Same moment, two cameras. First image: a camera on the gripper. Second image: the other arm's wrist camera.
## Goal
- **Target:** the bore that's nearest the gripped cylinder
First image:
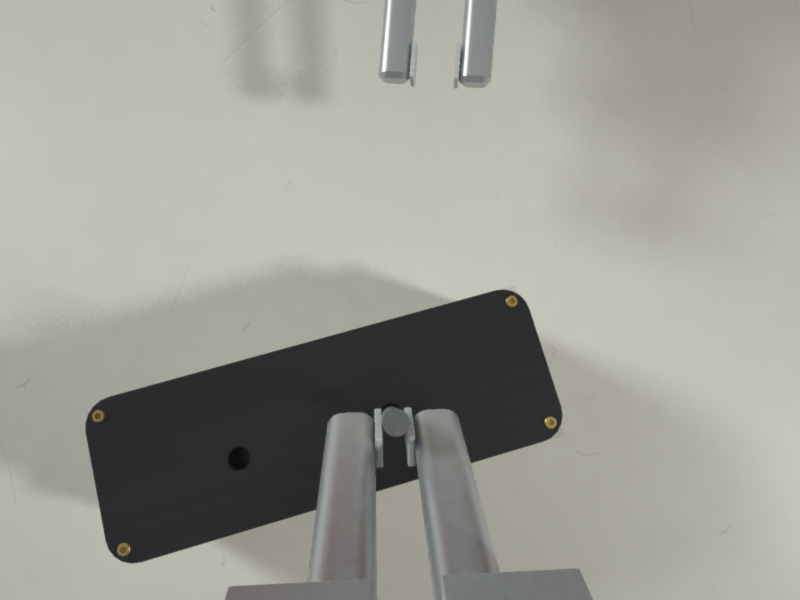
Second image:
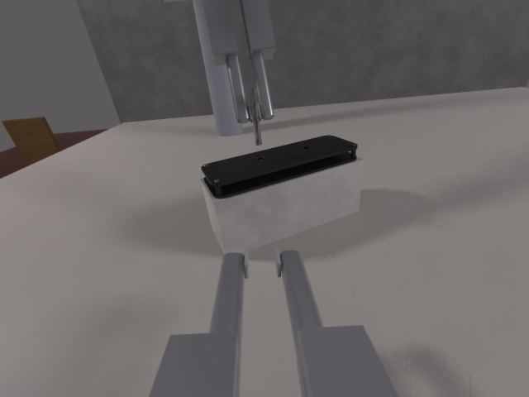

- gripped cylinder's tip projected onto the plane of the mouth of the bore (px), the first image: (390, 415)
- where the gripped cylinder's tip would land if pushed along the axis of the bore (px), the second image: (260, 158)
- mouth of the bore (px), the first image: (390, 414)
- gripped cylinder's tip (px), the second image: (258, 144)
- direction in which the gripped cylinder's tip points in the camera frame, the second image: [0.10, 0.86, 0.49]
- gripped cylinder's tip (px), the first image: (391, 416)
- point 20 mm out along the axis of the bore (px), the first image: (391, 416)
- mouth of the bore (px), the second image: (260, 158)
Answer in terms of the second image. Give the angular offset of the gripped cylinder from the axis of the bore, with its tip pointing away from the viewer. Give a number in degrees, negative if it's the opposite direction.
0
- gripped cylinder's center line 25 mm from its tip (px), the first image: (393, 419)
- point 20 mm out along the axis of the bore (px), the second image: (258, 139)
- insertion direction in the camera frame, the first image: [-0.03, 0.17, 0.98]
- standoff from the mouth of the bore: 15.0 mm
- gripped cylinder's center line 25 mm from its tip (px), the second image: (255, 118)
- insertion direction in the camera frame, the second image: [0.10, 0.86, 0.49]
